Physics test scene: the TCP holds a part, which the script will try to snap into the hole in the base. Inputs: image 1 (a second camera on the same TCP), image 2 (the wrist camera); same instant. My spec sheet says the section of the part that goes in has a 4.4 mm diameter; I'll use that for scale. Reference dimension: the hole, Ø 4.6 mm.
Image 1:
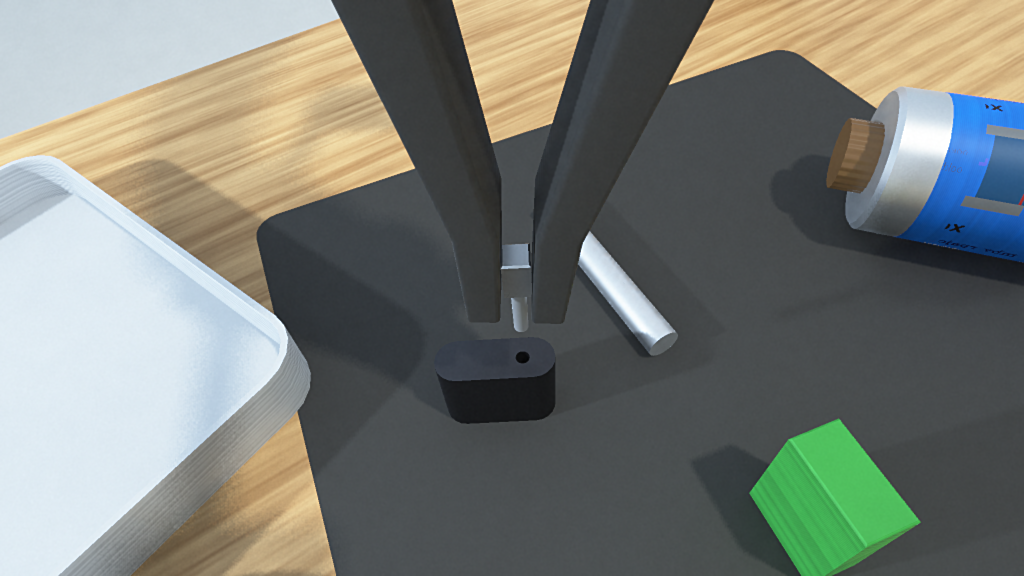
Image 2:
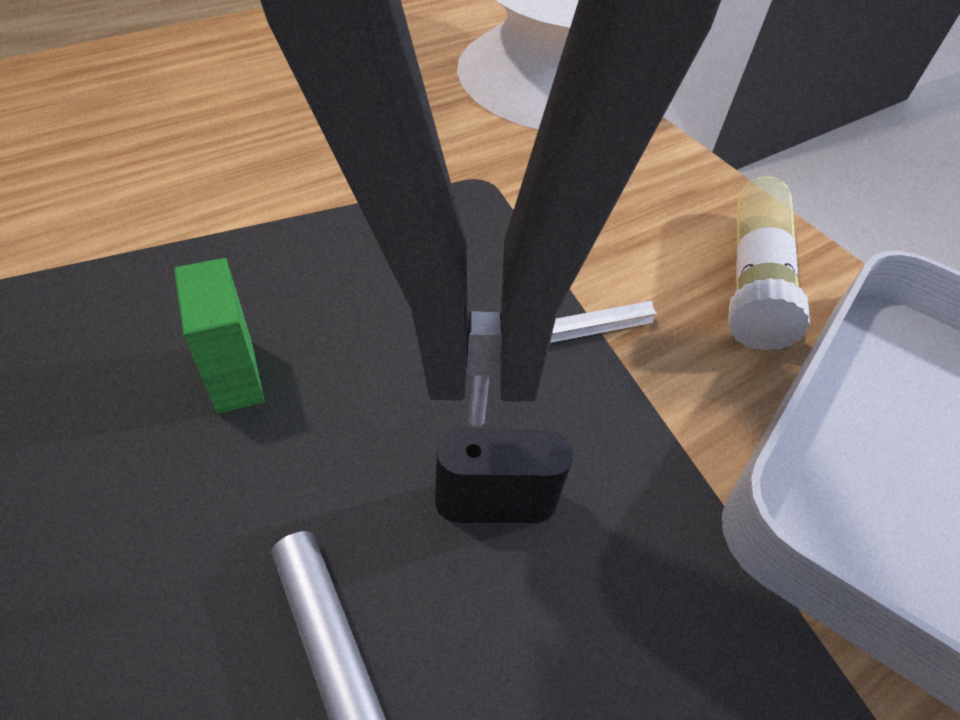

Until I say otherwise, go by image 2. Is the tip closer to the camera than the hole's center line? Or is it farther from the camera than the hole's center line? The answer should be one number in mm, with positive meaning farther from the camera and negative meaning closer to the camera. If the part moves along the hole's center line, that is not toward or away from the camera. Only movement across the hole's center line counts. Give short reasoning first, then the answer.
Image 2: tip at [476, 421], hole at [473, 450]
Image 1: tip at [521, 326], hole at [522, 357]
Let g be the gap along the axis, d the offset away from image 2's camera, and s the offset to the right in image 2
s ≈ -0.3 mm
In image 2 it looks 7.8 mm out along the axis: 0.52 g + 0.86 d = 7.8
In image 1 it looks 9.3 mm out along the axis: 0.52 g - 0.84 d + 0.14 s = 9.3
Solving: g = 16.5 mm, d = -0.9 mm
=> -0.9
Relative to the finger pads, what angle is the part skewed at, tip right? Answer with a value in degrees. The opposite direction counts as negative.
-3
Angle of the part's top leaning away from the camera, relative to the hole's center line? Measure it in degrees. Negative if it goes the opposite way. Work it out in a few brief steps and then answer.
If it were straight, the part would be seen about 34° from end-on
It's seen about 38° from end-on
Its top leans 38 - 34 = 4° farther from the camera, so its tip points closer to the camera
=> 4
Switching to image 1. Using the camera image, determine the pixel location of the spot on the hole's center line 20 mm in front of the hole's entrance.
[519, 322]
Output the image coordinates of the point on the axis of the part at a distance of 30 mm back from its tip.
[516, 269]
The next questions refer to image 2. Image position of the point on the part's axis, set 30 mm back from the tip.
[483, 342]
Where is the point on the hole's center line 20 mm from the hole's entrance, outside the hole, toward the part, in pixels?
[478, 411]
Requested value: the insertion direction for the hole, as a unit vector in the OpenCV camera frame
[-0.07, 0.62, 0.78]
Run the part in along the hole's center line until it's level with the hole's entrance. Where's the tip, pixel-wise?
[472, 453]
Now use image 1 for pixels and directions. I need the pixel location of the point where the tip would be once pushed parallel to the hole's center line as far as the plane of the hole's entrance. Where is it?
[523, 355]
